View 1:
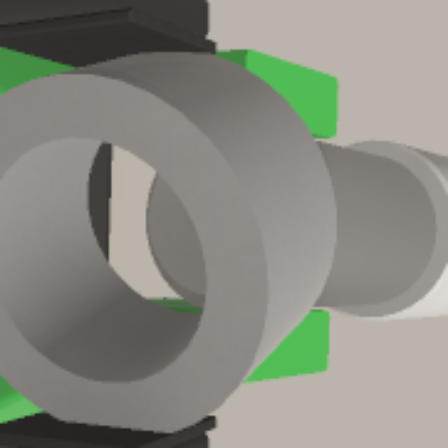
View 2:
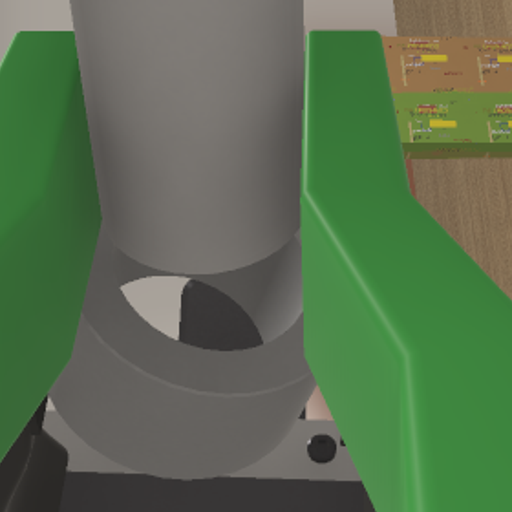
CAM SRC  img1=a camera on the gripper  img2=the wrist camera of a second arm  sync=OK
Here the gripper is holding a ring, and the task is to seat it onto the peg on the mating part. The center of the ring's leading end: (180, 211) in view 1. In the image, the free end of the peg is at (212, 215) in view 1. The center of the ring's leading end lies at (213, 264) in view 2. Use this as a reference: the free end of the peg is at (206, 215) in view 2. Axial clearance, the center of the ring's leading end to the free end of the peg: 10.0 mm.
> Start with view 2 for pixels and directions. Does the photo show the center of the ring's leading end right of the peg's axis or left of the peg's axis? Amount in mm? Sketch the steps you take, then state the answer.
Leading end at (213, 264), peg at (206, 215)
Gap along the axis ≈ 10.0 mm
Pushed straight on, it lands at (207, 202)
Its miss has a component of 2.6 px right
Scale that way ≈ 8.58 px/mm
Offset = 2.6 / 8.58 = 0.3 mm
Answer: 0.3 mm right

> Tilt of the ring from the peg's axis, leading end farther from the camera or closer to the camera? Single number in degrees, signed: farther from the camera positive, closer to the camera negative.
-11

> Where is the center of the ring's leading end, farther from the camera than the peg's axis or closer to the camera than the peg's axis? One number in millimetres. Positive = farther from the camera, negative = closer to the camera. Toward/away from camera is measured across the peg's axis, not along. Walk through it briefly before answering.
View 2: leading end at (213, 264), peg at (206, 215)
View 1: leading end at (180, 211), peg at (212, 215)
Let g be the gap along the axis, d the offset away from view 2's camera, and s the offset to the right in view 2
s ≈ 0.3 mm
In view 2 it looks 6.0 mm out along the axis: 0.75 g - 0.66 d = 6.0
In view 1 it looks 3.7 mm out along the axis: 0.55 g - 0.83 d - 0.05 s = 3.7
Solving: g = 9.7 mm, d = 2.0 mm
Answer: 2.0

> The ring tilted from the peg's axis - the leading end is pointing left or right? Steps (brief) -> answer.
Leading end at (213, 264)
20 mm back along its center line: (177, 351)
If it were straight, that would be at (222, 374)
The difference has a component of 43.3 px left
At about 7.62 px/mm, that's 43.3 / 7.62 = 5.7 mm
Its rear end leans asin(5.7 / 20) = 17° that way, so its leading end points right
Answer: Right
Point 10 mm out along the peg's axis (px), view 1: (164, 210)
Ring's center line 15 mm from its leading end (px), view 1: (115, 248)
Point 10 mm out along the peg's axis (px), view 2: (211, 276)
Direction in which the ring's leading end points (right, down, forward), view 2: [0.31, -0.66, -0.68]
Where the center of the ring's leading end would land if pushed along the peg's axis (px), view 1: (228, 215)

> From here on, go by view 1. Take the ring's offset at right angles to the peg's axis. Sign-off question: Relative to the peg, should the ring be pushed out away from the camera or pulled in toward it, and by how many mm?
Out away from the camera, 2.3 mm
